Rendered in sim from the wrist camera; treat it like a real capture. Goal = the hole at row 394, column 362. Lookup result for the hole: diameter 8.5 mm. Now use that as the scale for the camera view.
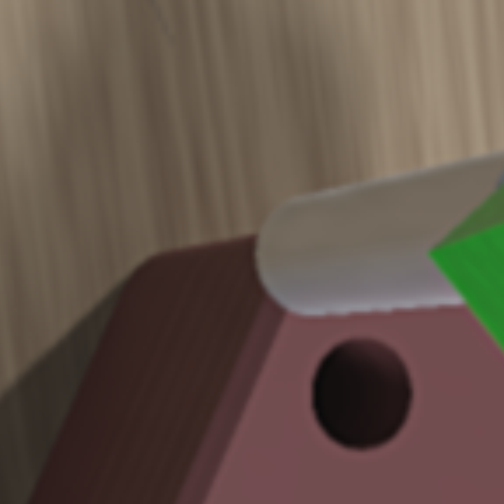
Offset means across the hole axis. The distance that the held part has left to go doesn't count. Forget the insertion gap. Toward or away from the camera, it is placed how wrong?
Too much toward the camera
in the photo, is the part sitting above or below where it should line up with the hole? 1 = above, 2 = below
1
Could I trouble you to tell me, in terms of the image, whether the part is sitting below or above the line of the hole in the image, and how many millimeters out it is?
Above, 10.0 mm
